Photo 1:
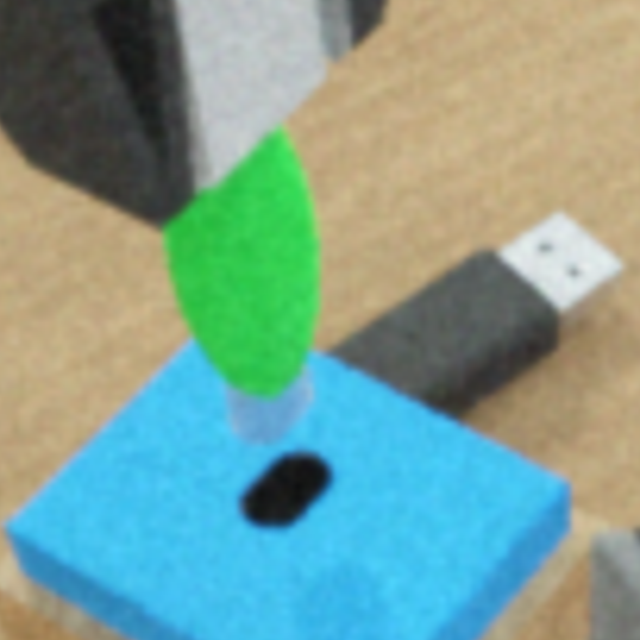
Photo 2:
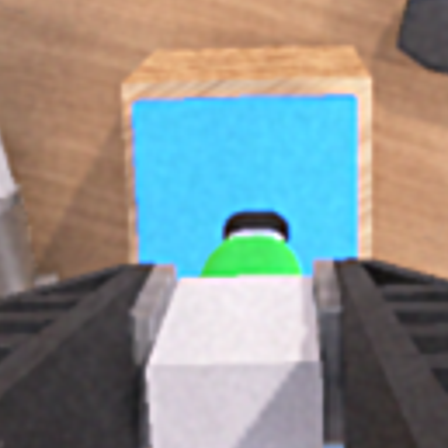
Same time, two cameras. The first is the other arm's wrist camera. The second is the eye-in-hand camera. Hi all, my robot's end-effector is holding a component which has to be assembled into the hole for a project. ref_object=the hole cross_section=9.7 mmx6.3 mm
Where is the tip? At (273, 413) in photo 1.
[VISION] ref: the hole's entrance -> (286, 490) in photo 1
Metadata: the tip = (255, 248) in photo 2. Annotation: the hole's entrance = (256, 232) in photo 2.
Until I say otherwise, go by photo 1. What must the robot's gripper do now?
It's lined up and straight, so slide it straight in.
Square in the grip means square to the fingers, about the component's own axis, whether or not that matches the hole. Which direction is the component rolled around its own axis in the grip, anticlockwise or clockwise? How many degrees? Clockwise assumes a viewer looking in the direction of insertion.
0°
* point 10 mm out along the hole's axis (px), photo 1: (272, 417)
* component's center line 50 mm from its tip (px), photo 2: (241, 374)
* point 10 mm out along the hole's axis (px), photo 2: (254, 247)
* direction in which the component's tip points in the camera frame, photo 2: [-0.06, -0.31, 0.95]
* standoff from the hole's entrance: 10.5 mm
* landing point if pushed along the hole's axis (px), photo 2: (257, 233)
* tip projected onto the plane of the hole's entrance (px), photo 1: (287, 488)
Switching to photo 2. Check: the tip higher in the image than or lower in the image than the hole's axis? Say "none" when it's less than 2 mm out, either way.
none
